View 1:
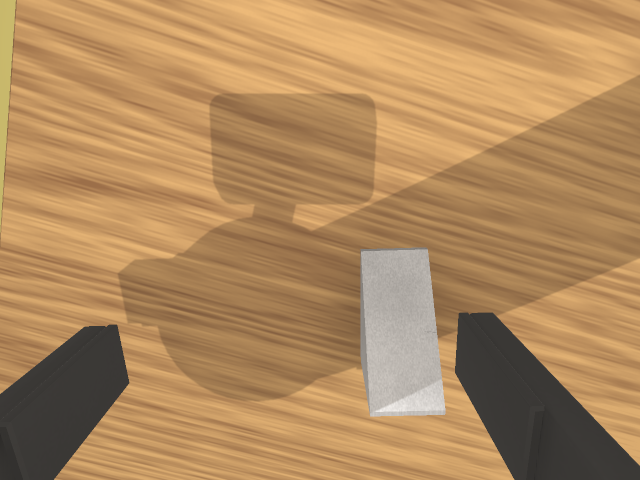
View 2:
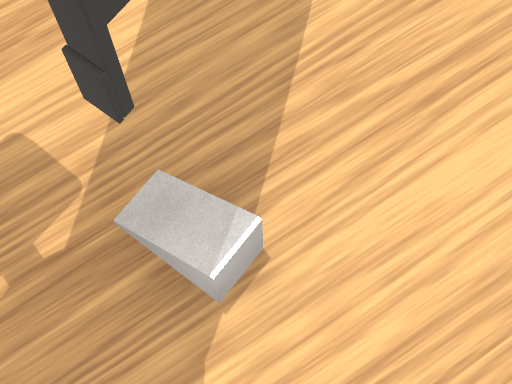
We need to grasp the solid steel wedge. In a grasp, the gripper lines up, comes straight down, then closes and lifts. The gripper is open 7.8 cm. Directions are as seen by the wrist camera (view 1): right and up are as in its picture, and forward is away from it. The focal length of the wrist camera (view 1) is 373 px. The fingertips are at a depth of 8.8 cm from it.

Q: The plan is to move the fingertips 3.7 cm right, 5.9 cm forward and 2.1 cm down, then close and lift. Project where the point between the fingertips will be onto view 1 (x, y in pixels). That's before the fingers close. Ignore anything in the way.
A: [395, 357]

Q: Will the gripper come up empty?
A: No.

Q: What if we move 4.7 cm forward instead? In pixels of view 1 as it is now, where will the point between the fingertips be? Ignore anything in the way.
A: [299, 310]

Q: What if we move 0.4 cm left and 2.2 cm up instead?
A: [269, 254]
